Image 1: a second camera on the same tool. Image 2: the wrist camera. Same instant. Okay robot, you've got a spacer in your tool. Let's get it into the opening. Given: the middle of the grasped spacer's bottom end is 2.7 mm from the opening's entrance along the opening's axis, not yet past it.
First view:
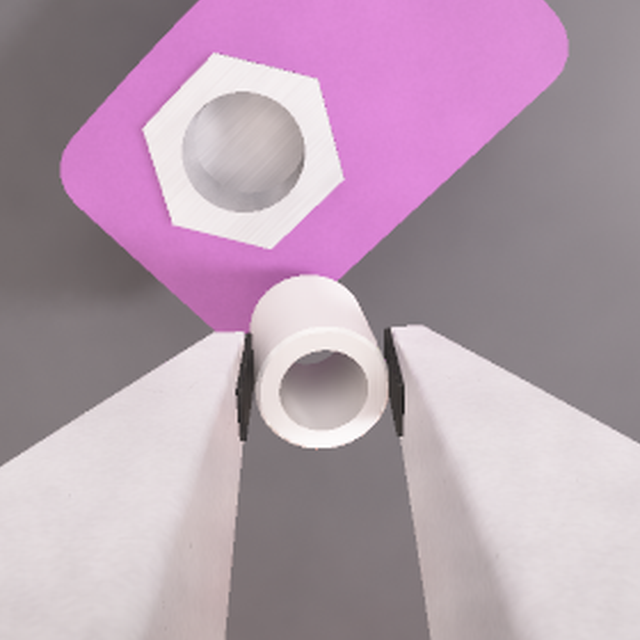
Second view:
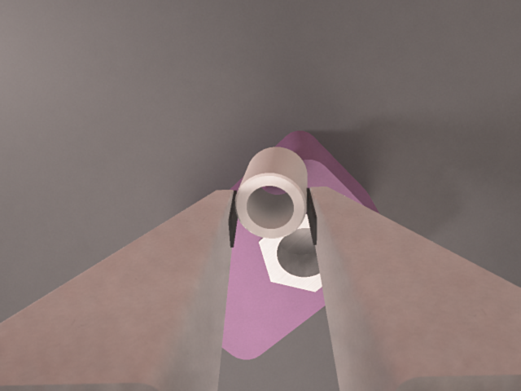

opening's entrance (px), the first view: (243, 152)
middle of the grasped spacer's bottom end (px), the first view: (307, 329)
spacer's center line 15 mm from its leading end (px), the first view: (316, 362)
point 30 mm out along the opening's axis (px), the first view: (226, 187)
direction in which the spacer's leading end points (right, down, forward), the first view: [-0.09, -0.38, 0.92]
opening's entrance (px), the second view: (305, 253)
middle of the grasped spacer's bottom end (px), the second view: (276, 176)
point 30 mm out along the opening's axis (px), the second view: (313, 302)
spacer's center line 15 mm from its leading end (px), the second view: (273, 193)
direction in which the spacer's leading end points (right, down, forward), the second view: [0.11, -0.39, 0.91]
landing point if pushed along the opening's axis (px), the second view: (276, 173)
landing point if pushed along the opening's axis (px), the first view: (307, 324)

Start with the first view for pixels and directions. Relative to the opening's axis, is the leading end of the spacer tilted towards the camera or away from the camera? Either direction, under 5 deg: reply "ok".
ok

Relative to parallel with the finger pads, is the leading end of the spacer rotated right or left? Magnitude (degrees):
6 deg left

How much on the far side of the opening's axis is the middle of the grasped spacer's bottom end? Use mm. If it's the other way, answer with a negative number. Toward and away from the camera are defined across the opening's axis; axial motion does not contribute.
30

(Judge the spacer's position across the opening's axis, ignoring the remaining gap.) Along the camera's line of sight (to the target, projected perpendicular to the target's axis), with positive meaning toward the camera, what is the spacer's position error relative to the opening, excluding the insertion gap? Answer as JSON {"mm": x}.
{"mm": -30}
